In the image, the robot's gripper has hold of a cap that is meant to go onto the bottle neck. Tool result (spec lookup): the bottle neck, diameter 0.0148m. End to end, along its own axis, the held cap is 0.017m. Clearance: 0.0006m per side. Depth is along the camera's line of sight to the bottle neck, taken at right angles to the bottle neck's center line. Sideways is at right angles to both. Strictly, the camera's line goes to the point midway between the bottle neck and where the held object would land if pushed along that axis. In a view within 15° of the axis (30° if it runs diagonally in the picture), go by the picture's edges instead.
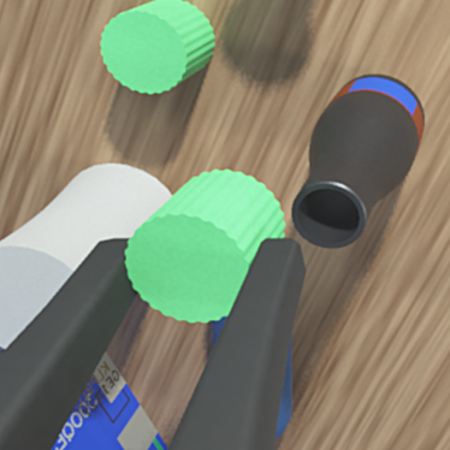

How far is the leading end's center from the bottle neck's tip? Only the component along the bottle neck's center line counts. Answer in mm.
7 mm
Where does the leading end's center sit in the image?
[230, 220]
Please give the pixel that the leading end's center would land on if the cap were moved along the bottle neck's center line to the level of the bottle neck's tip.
[243, 203]
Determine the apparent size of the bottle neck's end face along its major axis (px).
76 px
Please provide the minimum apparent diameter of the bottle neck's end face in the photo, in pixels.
66 px
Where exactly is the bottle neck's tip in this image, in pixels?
[328, 216]
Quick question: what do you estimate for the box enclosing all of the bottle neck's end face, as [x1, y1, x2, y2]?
[290, 182, 366, 249]
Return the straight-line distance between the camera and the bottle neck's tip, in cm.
13.9 cm
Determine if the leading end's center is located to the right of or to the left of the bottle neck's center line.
Left
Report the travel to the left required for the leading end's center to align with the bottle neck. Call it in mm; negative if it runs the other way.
-15
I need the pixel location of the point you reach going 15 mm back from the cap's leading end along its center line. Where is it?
[192, 264]
